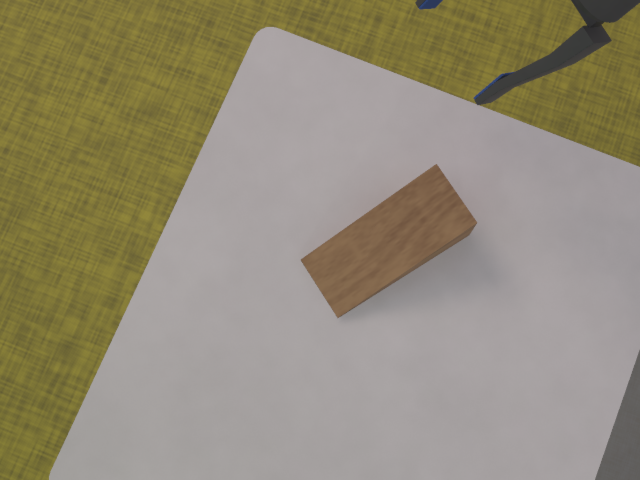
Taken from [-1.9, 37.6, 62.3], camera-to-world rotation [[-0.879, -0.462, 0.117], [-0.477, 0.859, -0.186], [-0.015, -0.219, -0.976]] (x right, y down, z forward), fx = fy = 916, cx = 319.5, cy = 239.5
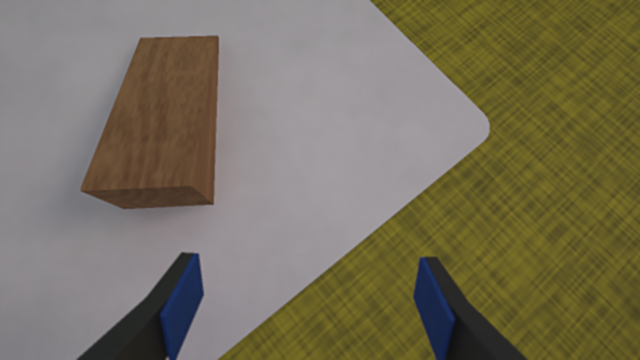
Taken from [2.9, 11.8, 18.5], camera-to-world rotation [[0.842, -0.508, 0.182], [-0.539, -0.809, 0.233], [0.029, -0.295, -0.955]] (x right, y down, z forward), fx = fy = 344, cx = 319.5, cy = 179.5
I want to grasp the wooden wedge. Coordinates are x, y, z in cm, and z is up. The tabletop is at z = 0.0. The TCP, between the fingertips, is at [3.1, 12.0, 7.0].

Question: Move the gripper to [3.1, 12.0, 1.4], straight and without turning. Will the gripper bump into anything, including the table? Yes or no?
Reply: No

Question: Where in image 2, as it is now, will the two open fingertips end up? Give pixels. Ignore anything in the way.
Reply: [237, 277] and [381, 280]

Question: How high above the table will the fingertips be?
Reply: 1.4 cm
